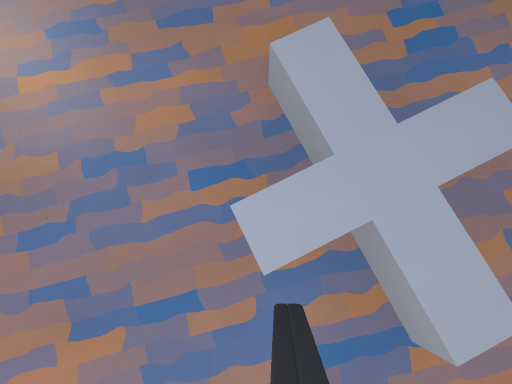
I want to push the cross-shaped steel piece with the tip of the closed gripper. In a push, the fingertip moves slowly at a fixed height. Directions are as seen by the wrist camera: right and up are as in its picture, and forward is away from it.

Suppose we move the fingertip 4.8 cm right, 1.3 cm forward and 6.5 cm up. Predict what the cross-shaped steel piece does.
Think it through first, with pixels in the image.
The push goes from (287, 311) to (400, 142).
In the image, it goes mostly up.
The center of mass is at (370, 180). Projected to the push's height, it's at (377, 175).
The push's line passes through the center of mass.
Pushing up, through the center of mass, slides it with almost no turn.
Answer: It slides along with almost no turn.

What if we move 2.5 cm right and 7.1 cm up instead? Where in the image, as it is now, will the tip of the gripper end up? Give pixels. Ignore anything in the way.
(356, 121)

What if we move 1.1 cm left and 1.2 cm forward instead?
(258, 299)
